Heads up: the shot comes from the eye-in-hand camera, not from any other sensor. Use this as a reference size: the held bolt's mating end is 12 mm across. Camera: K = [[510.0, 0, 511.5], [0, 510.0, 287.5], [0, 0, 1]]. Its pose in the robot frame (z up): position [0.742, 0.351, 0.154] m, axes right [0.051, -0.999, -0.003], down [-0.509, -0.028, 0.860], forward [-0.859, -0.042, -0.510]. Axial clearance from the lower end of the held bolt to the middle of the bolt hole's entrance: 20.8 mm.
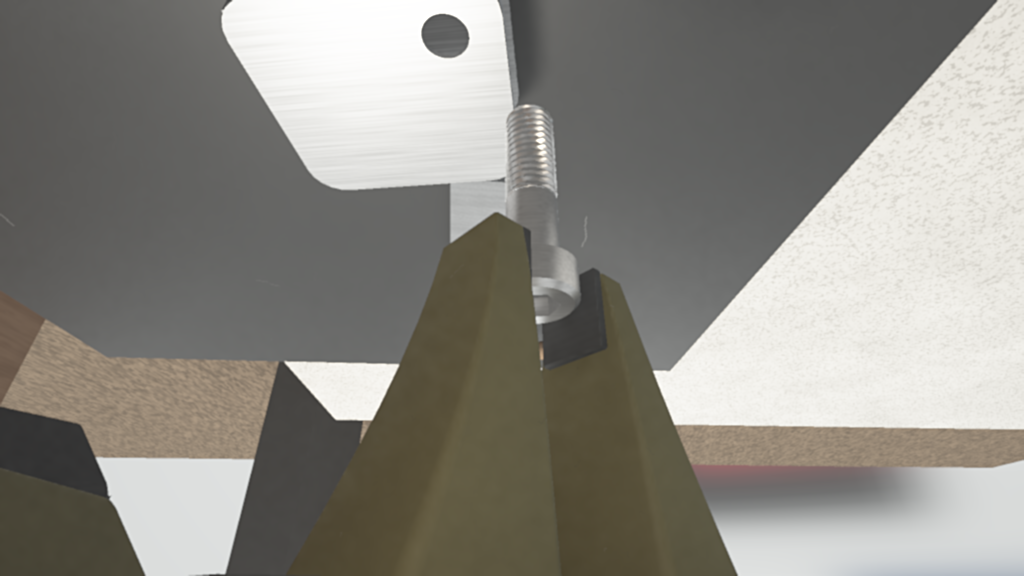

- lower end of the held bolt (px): [528, 121]
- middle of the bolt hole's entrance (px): [445, 36]
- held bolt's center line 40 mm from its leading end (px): [533, 255]
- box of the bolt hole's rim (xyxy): [420, 12, 469, 58]
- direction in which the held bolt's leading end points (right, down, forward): [-0.01, -0.87, 0.49]
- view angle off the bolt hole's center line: 33.8°
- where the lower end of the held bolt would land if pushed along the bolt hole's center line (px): [527, 68]

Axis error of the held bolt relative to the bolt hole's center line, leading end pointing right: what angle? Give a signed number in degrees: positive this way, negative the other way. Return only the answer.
-0.6

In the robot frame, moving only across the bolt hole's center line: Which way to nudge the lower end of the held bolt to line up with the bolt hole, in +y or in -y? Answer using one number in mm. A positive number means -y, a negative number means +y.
-22

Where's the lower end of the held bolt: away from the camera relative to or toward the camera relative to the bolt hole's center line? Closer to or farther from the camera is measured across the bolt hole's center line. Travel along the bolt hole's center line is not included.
away

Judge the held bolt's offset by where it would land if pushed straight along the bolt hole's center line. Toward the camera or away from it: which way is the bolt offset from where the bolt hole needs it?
Away

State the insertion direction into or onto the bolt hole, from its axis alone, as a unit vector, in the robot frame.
[0.00, 0.00, -1.00]

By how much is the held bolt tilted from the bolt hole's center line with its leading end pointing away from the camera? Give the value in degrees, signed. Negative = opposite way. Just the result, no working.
-1.2

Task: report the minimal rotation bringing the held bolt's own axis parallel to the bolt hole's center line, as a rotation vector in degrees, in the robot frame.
[-1, 1, 0]

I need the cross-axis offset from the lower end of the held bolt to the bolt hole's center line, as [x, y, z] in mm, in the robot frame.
[8.2, 21.8, 0.0]
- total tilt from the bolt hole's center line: 1.3°
